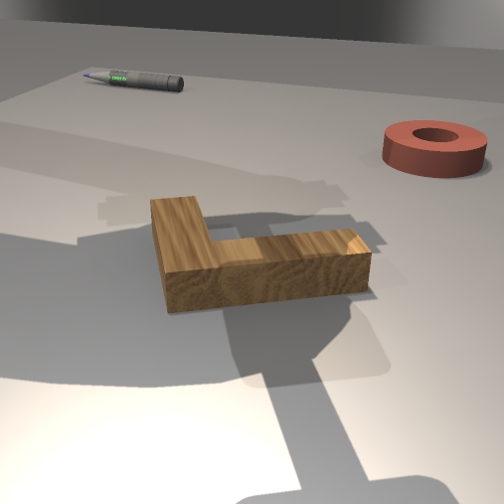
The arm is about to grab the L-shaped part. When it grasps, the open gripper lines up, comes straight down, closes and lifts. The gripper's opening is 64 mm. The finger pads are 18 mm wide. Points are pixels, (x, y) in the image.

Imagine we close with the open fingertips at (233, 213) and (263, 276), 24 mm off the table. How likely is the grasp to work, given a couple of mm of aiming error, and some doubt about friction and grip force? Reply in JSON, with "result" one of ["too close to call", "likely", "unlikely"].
{"result": "unlikely"}
